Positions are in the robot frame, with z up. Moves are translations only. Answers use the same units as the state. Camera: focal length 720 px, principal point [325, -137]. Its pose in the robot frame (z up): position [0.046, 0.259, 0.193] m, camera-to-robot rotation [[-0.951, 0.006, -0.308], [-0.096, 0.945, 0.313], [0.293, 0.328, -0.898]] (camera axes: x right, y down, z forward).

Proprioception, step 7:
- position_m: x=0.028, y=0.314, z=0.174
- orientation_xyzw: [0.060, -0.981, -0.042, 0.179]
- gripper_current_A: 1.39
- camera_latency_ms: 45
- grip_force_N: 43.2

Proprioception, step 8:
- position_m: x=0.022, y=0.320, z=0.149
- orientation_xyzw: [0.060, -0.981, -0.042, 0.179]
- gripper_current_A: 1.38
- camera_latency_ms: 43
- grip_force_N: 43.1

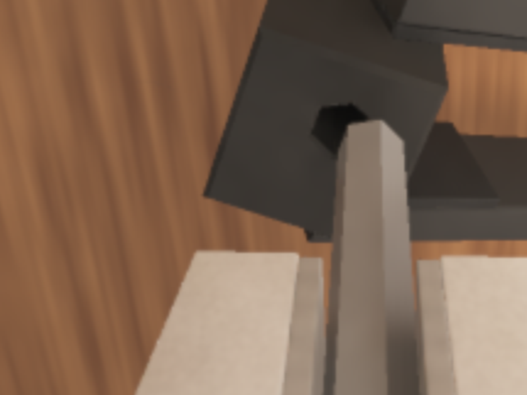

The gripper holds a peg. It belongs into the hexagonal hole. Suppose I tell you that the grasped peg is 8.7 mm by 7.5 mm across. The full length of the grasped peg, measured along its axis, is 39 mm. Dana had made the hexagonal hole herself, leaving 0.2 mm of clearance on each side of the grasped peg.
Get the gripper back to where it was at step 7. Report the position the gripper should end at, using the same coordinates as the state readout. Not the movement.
x=0.028, y=0.314, z=0.174
